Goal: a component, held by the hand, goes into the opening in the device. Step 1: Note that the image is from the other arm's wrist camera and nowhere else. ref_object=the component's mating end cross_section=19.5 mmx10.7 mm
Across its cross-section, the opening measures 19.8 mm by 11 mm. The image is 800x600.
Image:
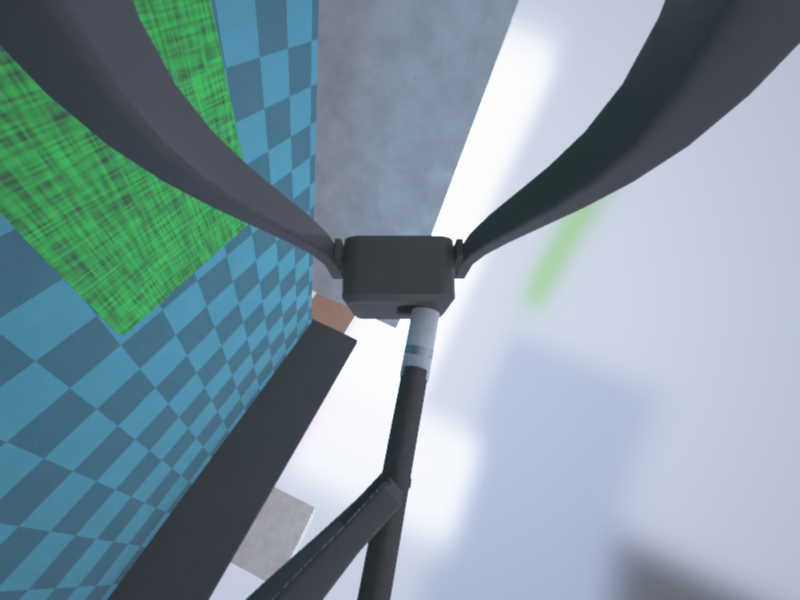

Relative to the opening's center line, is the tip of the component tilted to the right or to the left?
Right
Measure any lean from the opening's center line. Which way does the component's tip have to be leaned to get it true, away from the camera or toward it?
Toward
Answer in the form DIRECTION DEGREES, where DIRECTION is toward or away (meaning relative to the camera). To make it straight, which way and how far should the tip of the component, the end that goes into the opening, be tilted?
toward 6
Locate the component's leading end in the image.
(425, 314)
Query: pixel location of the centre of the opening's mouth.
(410, 310)
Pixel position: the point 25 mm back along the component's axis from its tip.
(413, 378)
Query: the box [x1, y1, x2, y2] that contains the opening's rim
[396, 305, 425, 315]
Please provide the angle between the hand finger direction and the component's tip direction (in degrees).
34
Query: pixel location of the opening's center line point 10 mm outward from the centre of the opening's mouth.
(410, 335)
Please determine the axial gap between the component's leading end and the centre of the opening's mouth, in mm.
1.7
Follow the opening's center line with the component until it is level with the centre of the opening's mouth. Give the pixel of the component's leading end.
(425, 310)
